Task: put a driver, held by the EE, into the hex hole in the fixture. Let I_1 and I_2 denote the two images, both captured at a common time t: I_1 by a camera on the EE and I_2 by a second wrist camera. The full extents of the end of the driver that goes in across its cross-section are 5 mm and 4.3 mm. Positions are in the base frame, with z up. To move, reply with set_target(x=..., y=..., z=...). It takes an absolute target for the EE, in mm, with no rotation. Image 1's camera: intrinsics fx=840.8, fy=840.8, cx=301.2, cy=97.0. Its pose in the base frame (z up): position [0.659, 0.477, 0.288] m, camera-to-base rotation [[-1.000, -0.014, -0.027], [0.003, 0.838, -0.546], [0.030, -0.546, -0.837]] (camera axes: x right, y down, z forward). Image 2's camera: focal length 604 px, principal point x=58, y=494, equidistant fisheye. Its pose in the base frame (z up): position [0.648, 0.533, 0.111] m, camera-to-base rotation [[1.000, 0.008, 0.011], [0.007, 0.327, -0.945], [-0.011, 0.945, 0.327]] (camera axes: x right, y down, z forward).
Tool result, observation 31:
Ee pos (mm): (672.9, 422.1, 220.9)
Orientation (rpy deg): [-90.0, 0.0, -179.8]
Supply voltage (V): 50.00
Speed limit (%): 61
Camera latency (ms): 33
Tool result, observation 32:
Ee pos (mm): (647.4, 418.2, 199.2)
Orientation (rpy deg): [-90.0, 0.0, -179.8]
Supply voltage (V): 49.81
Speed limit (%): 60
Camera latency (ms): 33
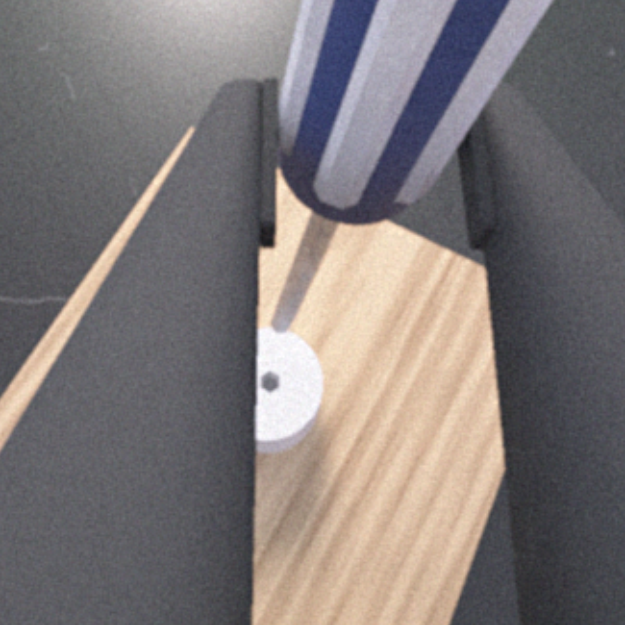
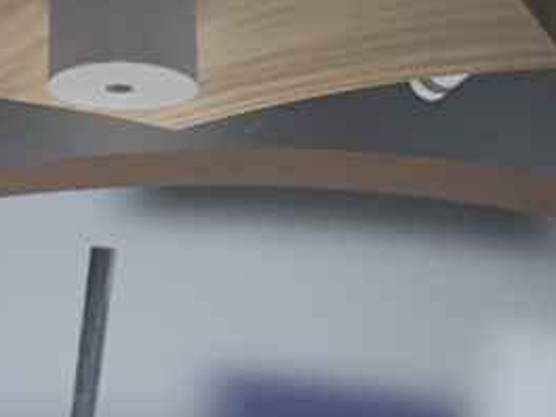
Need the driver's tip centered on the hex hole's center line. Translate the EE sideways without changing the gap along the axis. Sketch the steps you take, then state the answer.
Now at (647.4, 418.2, 199.2)
Move by (2.3, 4.6, 0.0)
x: 647.4 + 2.3 = 649.7
y: 418.2 + 4.6 = 422.8
z: 199.2 + 0.0 = 199.2
=> set_target(x=649.7, y=422.8, z=199.2)
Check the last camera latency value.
33 ms
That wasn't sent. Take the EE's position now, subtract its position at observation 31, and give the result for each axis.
(-25.5, -3.9, -21.7)
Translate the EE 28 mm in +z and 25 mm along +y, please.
set_target(x=647.4, y=443.2, z=227.2)
